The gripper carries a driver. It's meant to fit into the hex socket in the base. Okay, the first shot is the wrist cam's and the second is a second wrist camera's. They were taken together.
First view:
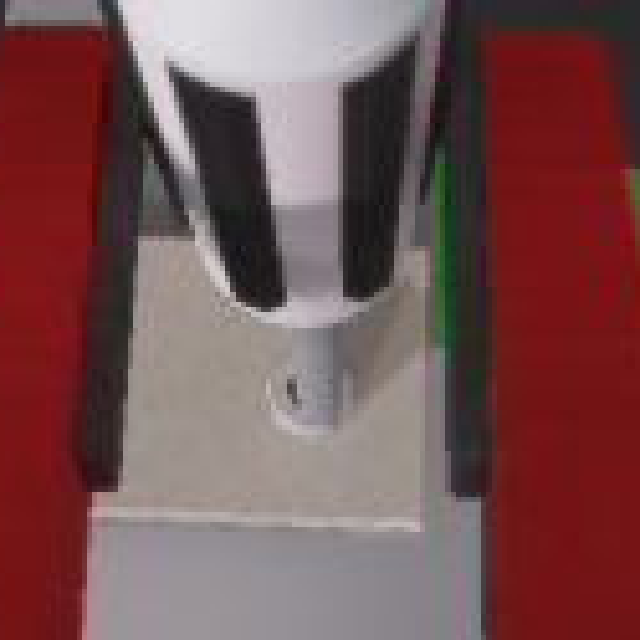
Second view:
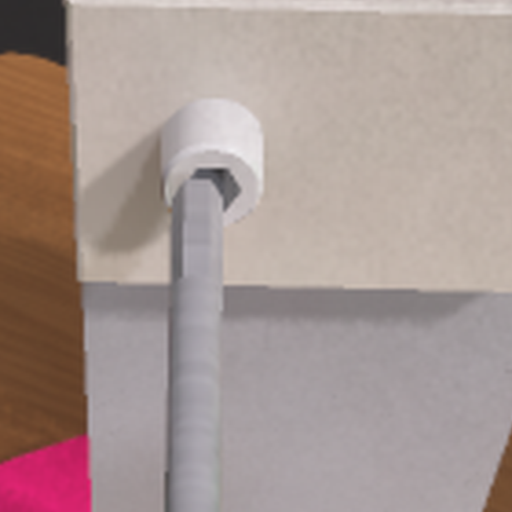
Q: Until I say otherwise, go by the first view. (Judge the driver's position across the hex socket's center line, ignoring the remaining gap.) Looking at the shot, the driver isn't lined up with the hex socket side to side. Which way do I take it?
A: Left
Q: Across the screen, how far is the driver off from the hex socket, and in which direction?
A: 1.1 mm to the right
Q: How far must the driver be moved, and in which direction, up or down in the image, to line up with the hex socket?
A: 2.4 mm up
